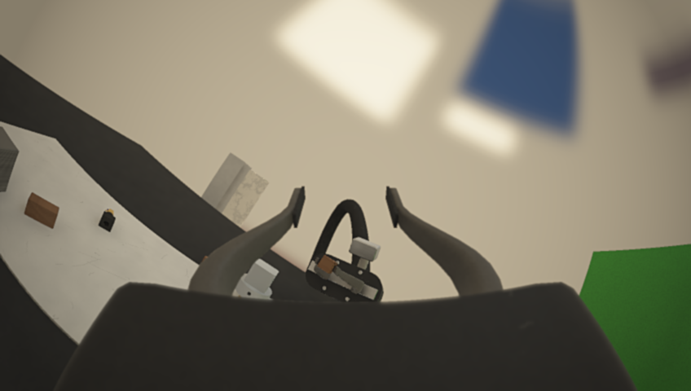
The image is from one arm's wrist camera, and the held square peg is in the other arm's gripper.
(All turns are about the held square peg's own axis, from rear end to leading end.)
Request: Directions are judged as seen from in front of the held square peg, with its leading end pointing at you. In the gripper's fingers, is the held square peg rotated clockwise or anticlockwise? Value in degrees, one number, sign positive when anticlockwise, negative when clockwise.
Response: -9

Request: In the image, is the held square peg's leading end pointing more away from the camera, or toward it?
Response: toward

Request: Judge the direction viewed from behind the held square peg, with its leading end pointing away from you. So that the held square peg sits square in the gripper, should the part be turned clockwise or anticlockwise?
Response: clockwise
